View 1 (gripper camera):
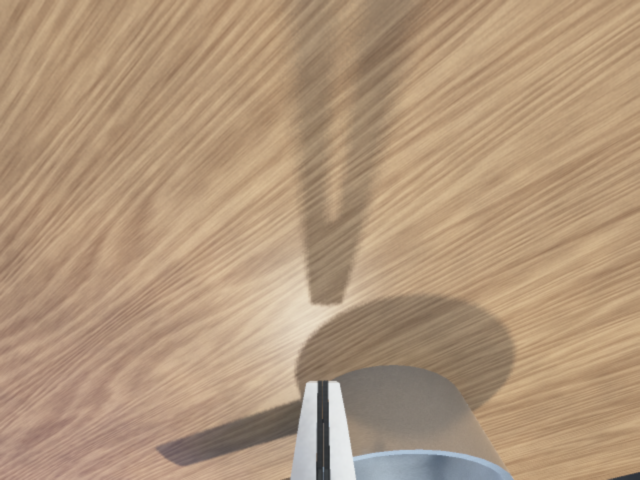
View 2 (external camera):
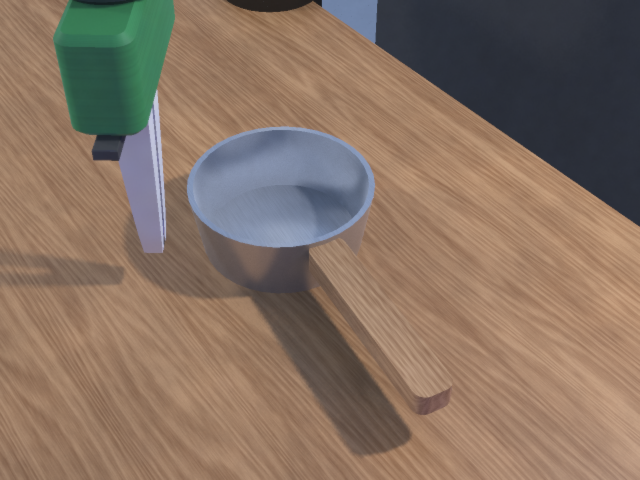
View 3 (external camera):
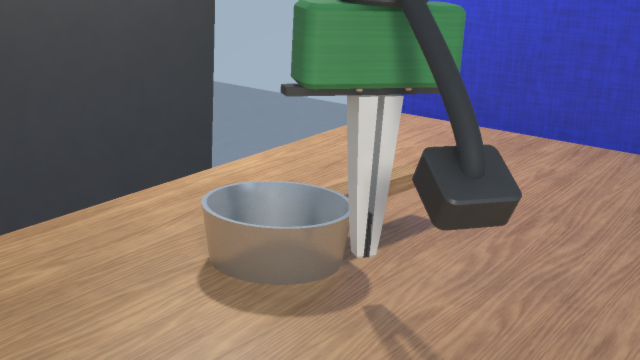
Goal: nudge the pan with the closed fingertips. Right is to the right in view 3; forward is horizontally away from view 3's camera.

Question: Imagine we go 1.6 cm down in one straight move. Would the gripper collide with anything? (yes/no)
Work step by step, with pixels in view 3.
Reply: Path of the gripper's tip: [363, 255] to [361, 276]
Height above the table: 2.7 cm to 1.1 cm
Nothing is in the way.
Answer: no
